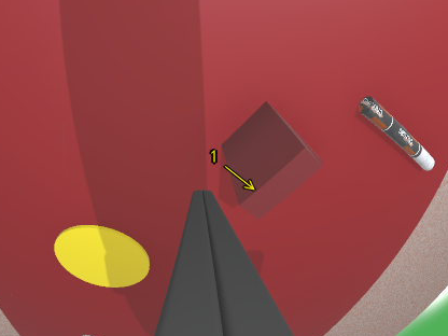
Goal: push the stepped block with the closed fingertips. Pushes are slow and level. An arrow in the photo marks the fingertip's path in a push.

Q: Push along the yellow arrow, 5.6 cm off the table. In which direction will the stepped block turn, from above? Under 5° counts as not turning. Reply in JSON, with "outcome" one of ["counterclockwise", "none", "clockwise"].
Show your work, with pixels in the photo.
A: The push goes from (225, 166) to (253, 189).
In the photo, it goes mostly right.
The center of mass is at (271, 156). Projected to the push's height, it's at (285, 182).
The push's line passes below the center of mass.
Pushing right, below the center of mass, turns it counterclockwise.
Answer: {"outcome": "counterclockwise"}
